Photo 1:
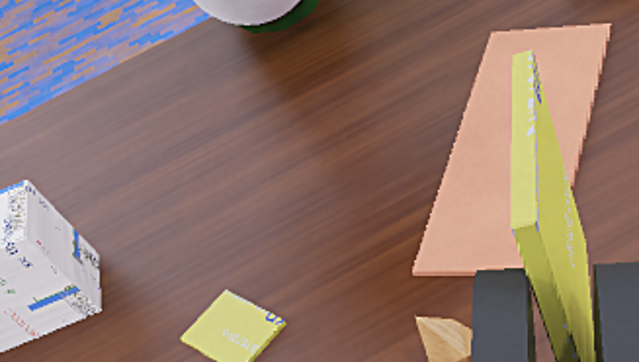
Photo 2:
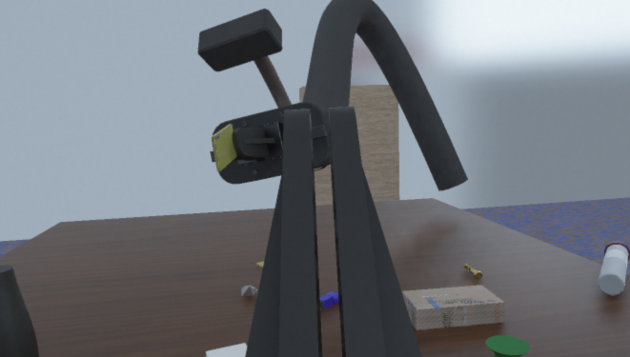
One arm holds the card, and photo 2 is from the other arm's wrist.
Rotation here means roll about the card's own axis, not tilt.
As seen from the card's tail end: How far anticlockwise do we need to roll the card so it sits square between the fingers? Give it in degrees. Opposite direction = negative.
-12
